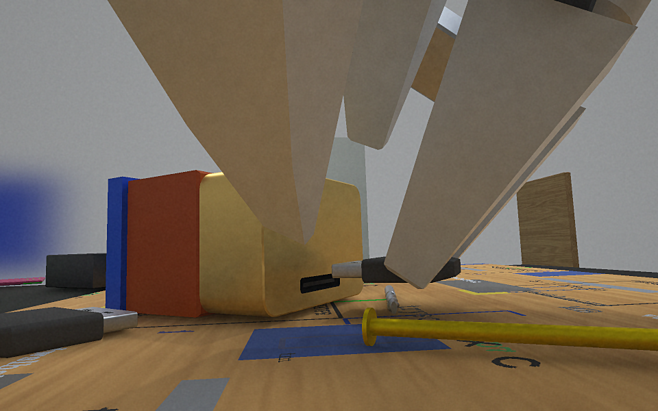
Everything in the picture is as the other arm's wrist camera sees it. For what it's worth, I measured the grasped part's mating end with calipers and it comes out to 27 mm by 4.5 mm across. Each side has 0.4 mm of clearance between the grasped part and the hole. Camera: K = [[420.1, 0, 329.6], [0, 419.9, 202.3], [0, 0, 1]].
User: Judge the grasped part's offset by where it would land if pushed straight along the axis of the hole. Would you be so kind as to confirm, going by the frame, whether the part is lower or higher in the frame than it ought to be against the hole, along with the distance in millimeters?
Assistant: Higher, 5 mm

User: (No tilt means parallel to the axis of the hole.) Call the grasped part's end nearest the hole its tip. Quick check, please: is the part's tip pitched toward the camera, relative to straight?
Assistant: Yes
